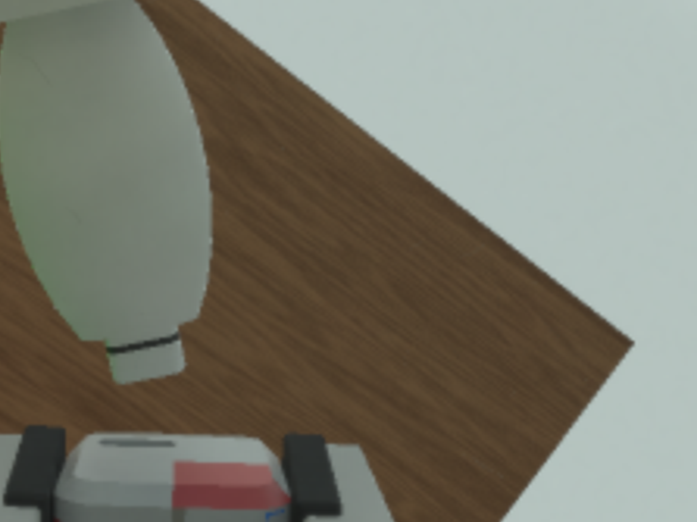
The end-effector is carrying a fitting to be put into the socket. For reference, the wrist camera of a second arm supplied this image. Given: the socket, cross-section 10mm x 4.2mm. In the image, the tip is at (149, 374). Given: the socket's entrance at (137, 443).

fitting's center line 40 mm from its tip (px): (83, 75)
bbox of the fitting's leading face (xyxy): [116, 365, 183, 383]
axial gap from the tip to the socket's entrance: 7 mm
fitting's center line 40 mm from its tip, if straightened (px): (158, 68)
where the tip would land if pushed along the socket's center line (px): (148, 430)

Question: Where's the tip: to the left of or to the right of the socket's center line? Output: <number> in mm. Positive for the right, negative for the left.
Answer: 1

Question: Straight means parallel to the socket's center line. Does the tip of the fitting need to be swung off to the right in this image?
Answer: No.

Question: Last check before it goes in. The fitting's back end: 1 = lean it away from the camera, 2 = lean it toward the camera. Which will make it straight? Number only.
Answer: 1

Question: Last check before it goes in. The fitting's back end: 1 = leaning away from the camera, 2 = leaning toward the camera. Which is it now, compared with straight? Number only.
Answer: 2

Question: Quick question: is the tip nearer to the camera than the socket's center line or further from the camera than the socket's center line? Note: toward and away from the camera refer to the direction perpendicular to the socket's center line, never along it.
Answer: further

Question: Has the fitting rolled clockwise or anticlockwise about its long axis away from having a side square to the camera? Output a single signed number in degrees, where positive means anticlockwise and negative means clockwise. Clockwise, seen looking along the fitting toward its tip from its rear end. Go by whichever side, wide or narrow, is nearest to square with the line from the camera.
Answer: -5
